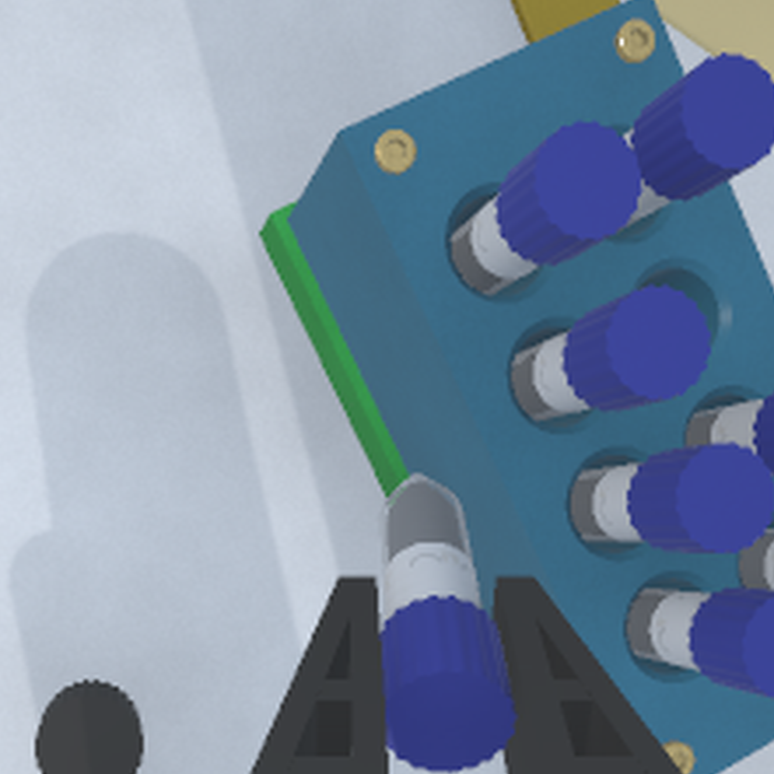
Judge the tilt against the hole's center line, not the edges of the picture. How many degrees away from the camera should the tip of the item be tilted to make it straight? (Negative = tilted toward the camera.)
-21.0°

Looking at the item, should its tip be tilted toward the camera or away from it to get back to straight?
toward

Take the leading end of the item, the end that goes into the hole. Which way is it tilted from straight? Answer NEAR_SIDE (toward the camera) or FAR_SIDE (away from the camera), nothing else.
FAR_SIDE

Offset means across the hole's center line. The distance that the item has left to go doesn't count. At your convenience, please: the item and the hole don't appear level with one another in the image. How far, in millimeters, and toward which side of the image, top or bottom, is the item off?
Toward the bottom, 11 mm

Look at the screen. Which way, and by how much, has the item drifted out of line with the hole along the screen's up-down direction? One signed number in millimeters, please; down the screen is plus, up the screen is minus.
+11 mm

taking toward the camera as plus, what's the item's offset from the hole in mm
+44 mm

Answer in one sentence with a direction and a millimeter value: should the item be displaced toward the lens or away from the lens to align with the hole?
It should be displaced 44 mm away from the lens.

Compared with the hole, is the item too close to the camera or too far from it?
Too close

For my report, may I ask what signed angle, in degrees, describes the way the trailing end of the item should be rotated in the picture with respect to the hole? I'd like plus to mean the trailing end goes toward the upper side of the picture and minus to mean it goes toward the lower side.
+26.5°

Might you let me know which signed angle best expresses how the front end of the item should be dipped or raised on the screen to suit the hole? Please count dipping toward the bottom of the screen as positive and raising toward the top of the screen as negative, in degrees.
+26.5°
